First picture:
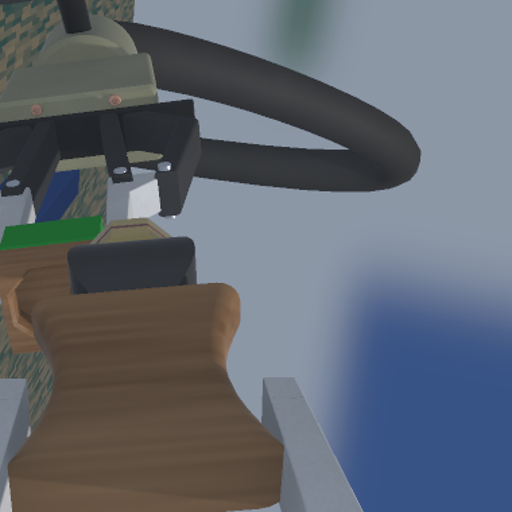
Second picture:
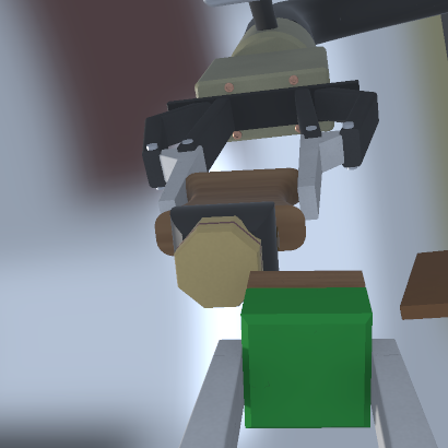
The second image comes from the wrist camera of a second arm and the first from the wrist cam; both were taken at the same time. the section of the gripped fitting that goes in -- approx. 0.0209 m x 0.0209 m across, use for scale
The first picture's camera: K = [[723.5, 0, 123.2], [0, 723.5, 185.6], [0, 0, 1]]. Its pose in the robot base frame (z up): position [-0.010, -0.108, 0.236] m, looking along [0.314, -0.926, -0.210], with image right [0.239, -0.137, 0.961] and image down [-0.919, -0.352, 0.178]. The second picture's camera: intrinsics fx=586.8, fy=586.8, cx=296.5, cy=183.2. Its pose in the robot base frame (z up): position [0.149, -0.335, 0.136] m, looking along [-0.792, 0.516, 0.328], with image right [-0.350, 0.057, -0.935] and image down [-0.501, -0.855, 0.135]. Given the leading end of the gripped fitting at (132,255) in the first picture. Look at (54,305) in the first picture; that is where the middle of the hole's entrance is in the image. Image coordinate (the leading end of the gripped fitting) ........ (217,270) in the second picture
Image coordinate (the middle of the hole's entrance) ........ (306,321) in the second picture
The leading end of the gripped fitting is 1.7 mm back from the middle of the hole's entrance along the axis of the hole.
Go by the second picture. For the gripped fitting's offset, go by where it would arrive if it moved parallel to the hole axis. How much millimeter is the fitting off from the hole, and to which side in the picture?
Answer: 24 mm to the left

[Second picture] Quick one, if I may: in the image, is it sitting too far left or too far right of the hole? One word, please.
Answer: left

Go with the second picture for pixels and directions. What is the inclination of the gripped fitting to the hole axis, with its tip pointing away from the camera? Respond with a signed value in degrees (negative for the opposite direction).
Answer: 1

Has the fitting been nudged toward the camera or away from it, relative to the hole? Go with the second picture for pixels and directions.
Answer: Toward it

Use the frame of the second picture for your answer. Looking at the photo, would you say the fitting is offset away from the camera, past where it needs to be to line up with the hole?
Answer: No
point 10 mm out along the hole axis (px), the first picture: (51,327)
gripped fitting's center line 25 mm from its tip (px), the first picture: (135,309)
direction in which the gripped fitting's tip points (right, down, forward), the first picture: [-0.02, -0.38, 0.93]
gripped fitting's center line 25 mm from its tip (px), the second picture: (229,235)
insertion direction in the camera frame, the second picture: [-0.01, 0.25, -0.97]
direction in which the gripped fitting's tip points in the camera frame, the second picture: [0.00, 0.26, -0.97]
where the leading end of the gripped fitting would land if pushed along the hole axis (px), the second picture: (216,273)
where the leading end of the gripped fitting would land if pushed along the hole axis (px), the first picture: (132,251)
